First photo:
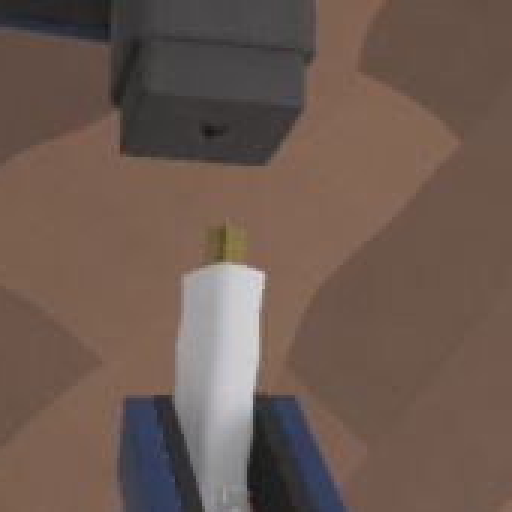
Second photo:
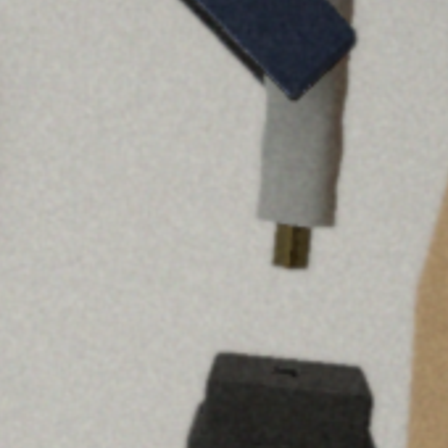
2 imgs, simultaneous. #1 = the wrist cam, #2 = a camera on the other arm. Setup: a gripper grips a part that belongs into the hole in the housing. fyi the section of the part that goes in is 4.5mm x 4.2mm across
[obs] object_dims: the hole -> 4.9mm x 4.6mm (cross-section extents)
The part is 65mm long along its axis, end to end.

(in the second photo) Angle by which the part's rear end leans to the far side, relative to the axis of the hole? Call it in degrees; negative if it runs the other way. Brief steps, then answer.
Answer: If it were straight, the part would be seen about 85° from end-on
It's seen about 81° from end-on
Its rear end leans 85 - 81 = 4° to the near side, so its tip points to the far side
=> -4
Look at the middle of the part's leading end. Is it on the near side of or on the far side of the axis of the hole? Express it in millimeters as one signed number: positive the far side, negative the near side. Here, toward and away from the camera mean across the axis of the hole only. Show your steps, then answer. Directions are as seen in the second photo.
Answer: The second photo: tip at (290, 267), hole at (290, 372)
The first photo: tip at (226, 230), hole at (209, 132)
Let g be the gap along the axis, d the offset away from the second photo's camera, and s the offset to the right in the second photo
s ≈ -1.3 mm
In the second photo it looks 12.4 mm out along the axis: 0.98 g + 0.19 d = 12.4
In the first photo it looks 2.0 mm across the axis (right is positive): 0.97 d - 0.23 s = 2.0
Solving: g = 12.3 mm, d = 1.8 mm
=> 1.8
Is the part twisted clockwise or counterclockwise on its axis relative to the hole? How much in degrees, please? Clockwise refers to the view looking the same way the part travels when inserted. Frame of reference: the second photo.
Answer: clockwise, 24°
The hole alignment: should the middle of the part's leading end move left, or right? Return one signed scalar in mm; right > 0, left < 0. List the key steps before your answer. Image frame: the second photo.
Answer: Tip at (290, 267), hole at (290, 372)
Gap along the axis ≈ 12.3 mm
Pushed straight in, it lands at (279, 368)
Its miss has a component of 10.7 px left
Scale that way ≈ 8.27 px/mm
Offset = 10.7 / 8.27 = 1.3 mm
=> 1.3
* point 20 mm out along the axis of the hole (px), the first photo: (207, 298)
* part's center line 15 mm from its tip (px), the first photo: (216, 360)
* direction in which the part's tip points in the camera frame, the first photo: [0.12, -0.93, 0.35]
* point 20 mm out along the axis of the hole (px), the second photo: (307, 204)
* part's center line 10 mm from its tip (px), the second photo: (298, 184)
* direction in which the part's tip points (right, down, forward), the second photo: [-0.06, 0.97, 0.22]
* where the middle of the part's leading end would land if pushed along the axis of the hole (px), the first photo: (226, 129)
